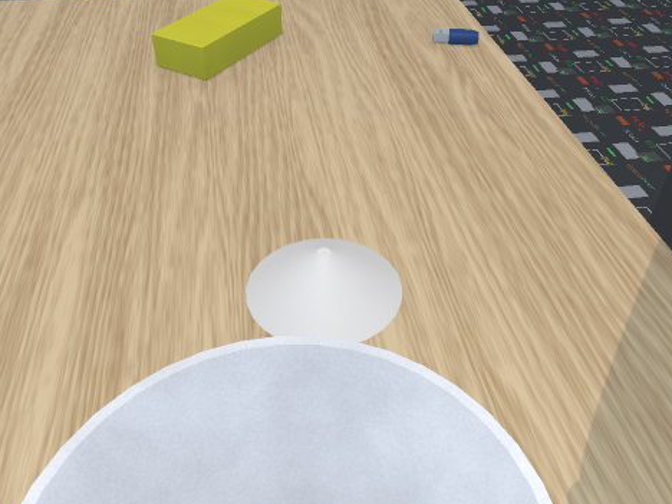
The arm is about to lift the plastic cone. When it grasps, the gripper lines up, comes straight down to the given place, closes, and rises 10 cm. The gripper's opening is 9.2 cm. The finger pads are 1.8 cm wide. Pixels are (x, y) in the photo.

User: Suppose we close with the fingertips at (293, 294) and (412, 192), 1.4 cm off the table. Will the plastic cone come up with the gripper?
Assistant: No
